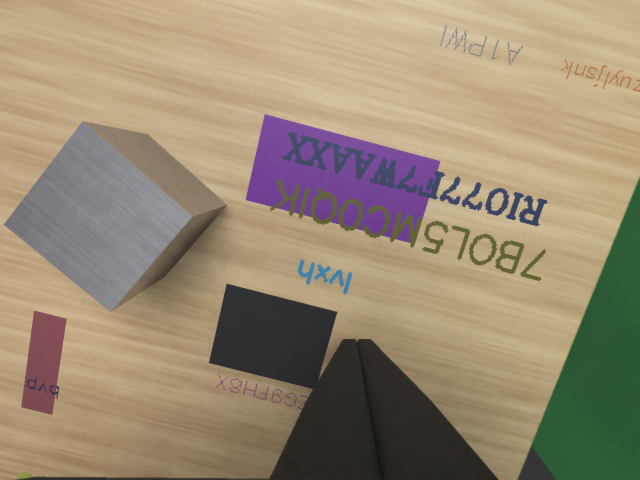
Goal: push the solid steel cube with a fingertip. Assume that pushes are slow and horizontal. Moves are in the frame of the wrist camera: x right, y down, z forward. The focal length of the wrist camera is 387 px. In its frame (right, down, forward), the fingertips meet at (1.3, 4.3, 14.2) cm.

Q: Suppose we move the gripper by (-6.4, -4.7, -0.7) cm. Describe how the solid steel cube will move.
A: It slides along with almost no turn.

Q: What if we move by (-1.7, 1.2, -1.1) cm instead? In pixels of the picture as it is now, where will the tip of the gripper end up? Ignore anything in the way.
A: (310, 400)
